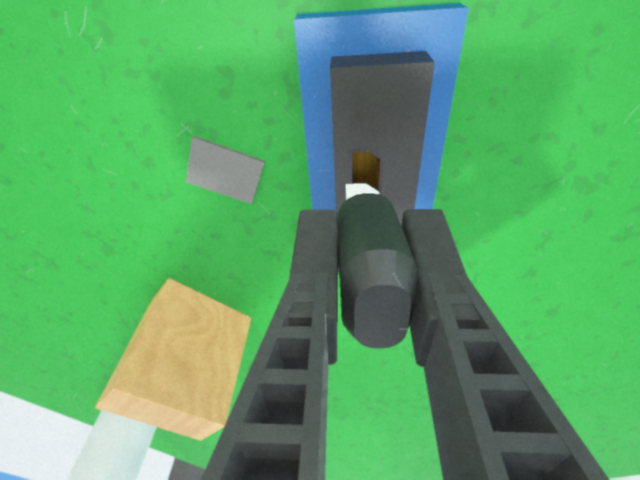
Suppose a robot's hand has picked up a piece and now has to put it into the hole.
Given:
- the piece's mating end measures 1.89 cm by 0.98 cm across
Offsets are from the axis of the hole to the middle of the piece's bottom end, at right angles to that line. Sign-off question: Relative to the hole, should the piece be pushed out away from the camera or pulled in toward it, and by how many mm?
Out away from the camera, 4 mm
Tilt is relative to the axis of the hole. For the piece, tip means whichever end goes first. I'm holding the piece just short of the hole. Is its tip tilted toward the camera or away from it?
Away from the camera.
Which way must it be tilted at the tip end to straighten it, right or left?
right
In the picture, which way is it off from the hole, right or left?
left
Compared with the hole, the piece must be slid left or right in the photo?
Right
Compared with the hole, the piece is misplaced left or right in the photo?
Left
